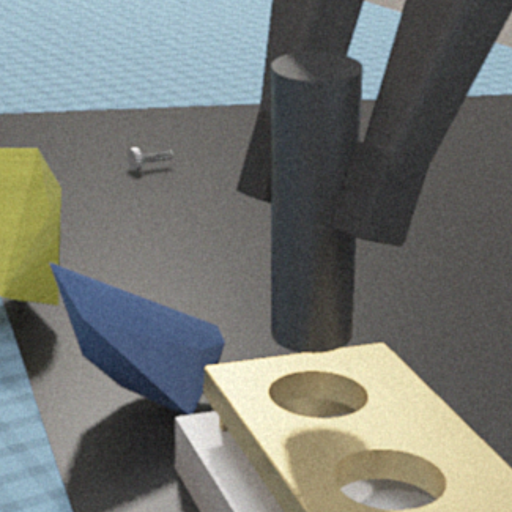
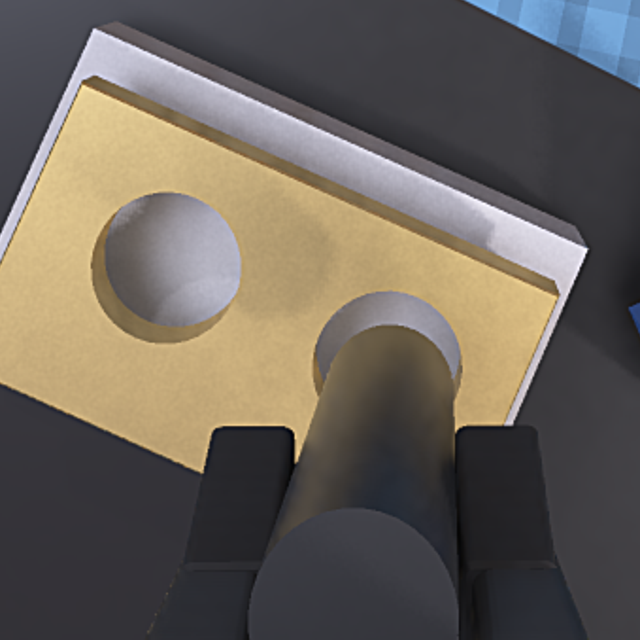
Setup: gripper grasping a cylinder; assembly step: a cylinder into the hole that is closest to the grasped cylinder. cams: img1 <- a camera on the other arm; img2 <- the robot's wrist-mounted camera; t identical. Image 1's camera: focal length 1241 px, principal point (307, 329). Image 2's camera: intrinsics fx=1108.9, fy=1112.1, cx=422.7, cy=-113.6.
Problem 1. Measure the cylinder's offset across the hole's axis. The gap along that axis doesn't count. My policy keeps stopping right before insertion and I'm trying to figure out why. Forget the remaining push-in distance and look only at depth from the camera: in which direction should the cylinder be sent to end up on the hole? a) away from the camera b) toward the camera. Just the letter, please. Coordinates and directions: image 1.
a

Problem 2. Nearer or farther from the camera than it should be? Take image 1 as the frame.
nearer

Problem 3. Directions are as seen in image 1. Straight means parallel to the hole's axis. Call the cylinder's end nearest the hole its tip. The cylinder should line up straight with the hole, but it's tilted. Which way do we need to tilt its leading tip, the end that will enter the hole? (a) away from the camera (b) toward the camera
b

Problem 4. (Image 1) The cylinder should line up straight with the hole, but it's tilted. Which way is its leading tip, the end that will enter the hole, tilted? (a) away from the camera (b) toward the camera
a

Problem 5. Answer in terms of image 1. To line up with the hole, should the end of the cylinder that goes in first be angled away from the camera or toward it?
toward

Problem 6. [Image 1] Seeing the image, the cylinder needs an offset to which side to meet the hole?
The right

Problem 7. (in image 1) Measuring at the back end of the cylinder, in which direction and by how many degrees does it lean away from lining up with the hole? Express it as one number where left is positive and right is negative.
+2°
